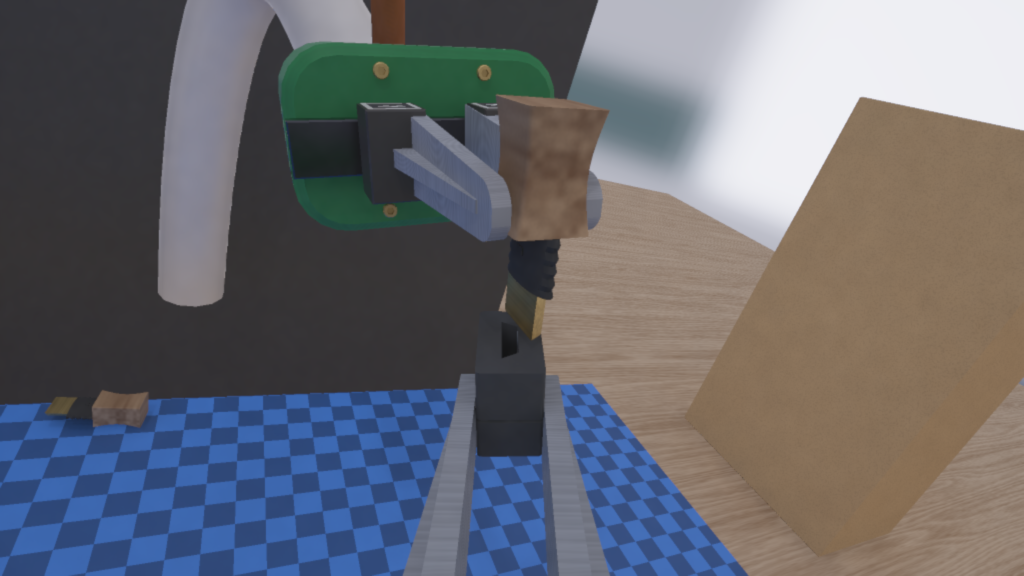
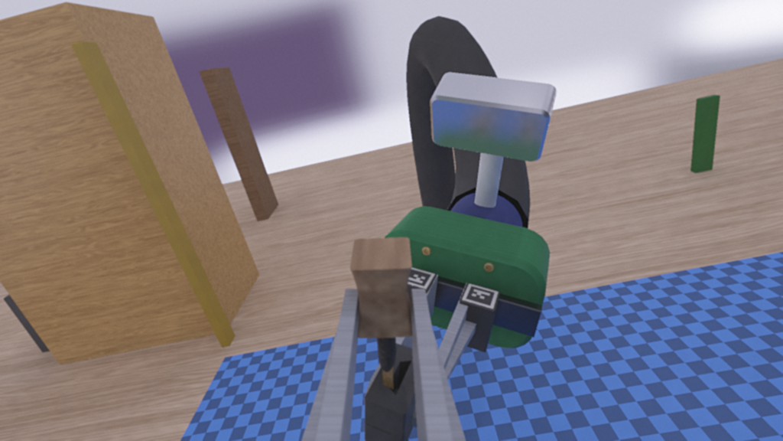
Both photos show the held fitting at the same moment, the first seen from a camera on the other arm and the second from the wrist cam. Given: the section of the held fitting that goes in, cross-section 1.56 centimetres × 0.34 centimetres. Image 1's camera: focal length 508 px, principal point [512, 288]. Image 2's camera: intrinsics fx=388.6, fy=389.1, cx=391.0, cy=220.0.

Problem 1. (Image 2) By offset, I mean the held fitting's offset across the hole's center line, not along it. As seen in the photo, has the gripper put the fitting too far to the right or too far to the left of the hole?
It has put it too far to the left.

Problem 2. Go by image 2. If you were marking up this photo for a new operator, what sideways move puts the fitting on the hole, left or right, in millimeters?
Right, 3.9 mm

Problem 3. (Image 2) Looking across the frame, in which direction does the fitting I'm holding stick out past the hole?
To the left.

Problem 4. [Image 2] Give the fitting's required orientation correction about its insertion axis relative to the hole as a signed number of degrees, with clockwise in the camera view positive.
22.6°

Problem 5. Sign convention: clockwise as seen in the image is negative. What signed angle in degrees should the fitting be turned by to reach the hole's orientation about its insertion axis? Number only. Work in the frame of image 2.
-22.6

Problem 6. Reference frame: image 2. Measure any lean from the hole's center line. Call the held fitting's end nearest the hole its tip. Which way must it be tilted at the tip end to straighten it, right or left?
left

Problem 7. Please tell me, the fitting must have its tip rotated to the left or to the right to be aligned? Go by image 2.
To the left.

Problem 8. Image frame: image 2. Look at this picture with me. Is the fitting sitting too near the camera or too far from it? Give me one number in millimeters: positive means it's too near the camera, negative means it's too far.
+1.2 mm

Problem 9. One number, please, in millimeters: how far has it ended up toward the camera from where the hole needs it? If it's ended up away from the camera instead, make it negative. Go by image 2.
+1.2 mm

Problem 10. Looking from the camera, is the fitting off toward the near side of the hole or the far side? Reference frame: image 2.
Near side
